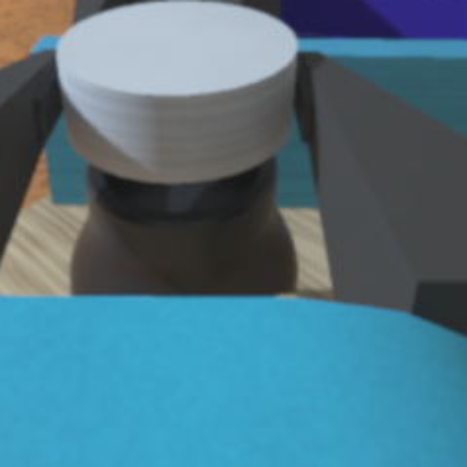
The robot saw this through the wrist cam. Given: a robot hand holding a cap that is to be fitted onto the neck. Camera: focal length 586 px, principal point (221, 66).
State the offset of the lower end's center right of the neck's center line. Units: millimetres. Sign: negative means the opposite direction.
0.0
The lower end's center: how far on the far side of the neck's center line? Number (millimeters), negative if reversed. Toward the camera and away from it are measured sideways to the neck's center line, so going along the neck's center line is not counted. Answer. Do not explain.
0.3
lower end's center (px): (180, 116)
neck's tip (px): (182, 161)
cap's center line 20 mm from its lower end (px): (178, 45)
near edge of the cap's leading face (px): (182, 183)
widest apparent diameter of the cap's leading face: 225 px
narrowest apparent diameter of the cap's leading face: 114 px
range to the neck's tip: 16.0 cm
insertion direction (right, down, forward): [0.00, 0.90, 0.43]
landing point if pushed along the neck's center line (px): (182, 160)
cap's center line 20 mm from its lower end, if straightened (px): (178, 45)
